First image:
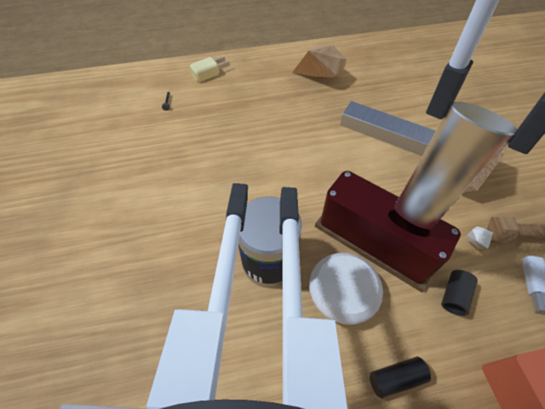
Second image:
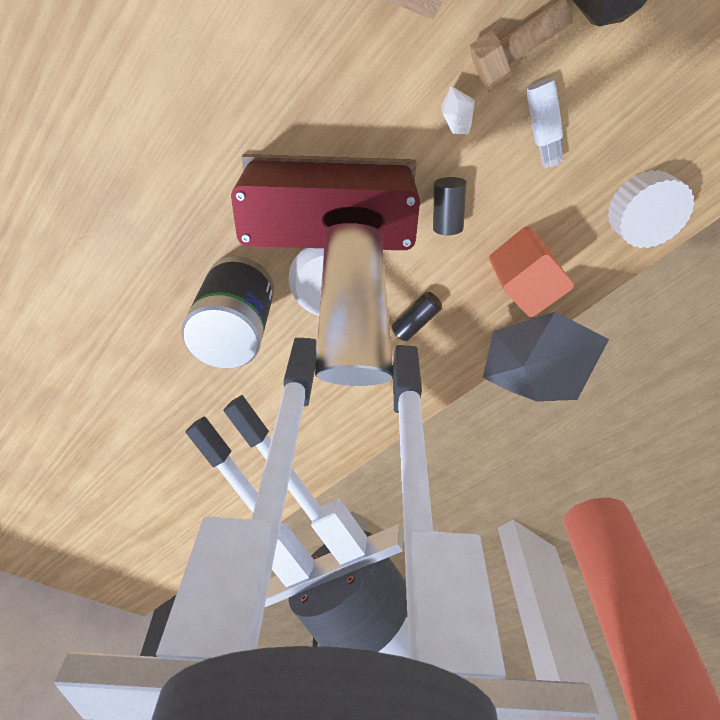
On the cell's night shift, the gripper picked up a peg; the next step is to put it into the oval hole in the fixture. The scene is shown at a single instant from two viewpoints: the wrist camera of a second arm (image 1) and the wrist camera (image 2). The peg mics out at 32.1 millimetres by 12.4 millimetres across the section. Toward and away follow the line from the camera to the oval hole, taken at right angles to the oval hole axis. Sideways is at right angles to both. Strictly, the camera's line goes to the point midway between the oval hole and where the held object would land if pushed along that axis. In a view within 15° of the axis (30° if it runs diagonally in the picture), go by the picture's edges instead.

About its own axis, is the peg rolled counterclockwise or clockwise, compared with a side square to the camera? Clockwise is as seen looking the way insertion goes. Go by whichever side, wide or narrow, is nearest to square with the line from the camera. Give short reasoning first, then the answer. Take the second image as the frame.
Across its tip, its midline runs from (327, 231) to (379, 234)
Square to the camera, that would run from (327, 232) to (379, 232)
So it's rolled about 4° clockwise
So: clockwise

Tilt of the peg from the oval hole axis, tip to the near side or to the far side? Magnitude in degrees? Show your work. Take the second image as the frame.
If it were straight, the peg would be seen about 24° from end-on
It's seen about 30° from end-on
Its rear end leans 30 - 24 = 6° to the far side, so its tip points to the near side
So: 6 deg to the near side

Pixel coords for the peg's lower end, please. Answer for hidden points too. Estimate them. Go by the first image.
(413, 216)

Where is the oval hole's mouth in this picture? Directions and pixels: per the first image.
(409, 222)

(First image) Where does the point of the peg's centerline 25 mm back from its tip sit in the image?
(423, 201)

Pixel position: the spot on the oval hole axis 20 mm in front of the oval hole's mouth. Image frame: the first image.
(417, 209)

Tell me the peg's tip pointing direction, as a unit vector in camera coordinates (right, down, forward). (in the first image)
[0.07, 0.46, 0.88]

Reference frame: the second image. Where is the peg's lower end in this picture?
(353, 232)

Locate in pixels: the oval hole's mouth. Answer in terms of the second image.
(353, 221)

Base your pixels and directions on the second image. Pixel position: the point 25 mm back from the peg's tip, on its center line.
(353, 257)

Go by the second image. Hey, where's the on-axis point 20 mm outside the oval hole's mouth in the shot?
(353, 235)

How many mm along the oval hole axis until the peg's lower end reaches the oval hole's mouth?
11.9 mm

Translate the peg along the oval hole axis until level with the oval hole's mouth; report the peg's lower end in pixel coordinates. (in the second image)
(353, 224)

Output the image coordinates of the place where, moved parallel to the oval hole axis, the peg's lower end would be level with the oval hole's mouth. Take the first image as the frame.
(408, 224)

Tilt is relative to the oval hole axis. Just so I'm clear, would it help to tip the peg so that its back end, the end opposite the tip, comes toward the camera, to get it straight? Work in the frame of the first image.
No

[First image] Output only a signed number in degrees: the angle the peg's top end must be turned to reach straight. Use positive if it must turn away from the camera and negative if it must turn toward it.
7
